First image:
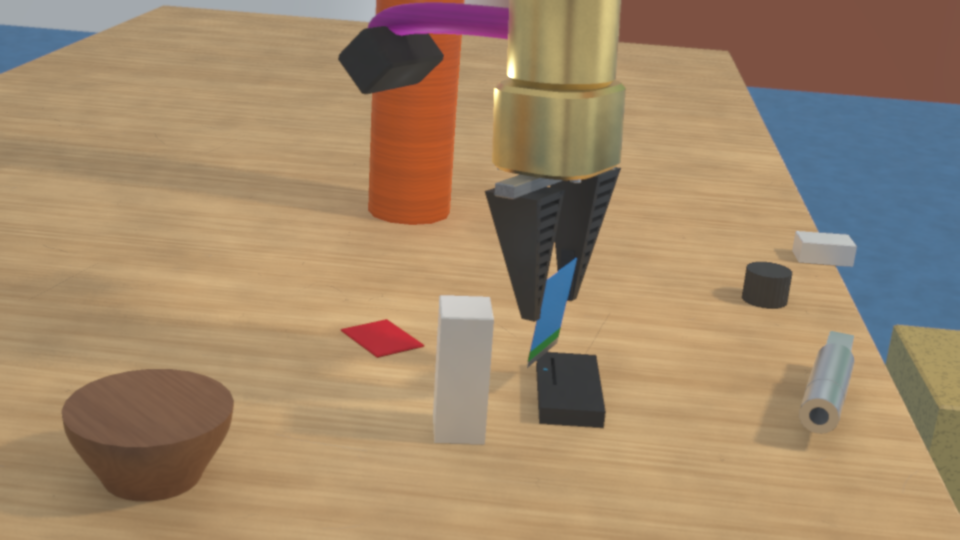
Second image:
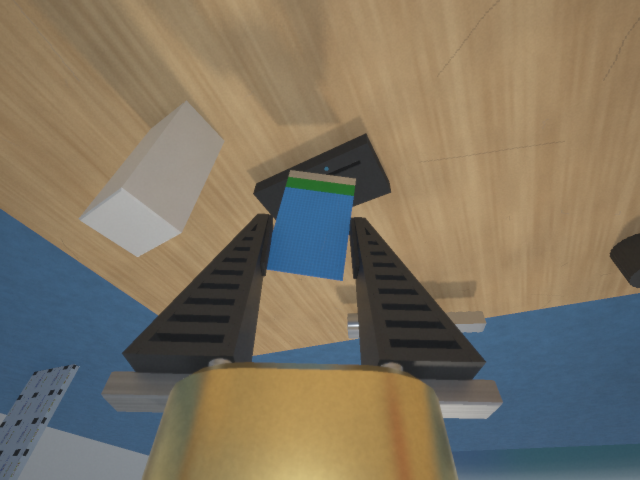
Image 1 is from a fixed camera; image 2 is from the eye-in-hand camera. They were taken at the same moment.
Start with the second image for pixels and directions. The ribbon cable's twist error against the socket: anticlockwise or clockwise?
The twist error is clockwise.
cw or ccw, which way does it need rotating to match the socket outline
ccw
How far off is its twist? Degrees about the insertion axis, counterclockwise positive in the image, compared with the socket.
-31
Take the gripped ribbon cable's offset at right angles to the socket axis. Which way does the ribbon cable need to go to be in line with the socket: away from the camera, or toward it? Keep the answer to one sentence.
It needs to go away from the camera.
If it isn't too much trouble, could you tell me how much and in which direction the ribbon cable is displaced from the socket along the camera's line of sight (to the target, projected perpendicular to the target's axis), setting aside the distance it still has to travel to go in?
5.3 mm toward the camera
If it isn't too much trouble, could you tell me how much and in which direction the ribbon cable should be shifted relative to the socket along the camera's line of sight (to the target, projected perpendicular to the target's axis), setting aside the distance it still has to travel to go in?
5.3 mm away from the camera
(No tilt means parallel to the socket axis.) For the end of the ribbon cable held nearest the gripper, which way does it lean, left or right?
left
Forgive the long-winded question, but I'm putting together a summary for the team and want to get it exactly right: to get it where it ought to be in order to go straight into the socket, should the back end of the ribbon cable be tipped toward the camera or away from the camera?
Toward
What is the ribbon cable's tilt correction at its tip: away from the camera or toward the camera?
The tip needs 10° away from the camera.
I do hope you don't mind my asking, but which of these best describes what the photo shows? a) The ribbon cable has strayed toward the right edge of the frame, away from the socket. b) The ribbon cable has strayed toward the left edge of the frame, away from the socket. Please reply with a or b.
b
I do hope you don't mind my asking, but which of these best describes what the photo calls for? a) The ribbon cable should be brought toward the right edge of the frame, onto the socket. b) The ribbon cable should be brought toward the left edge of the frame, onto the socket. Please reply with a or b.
a
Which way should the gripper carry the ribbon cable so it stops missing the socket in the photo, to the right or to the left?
It should carry it to the right.
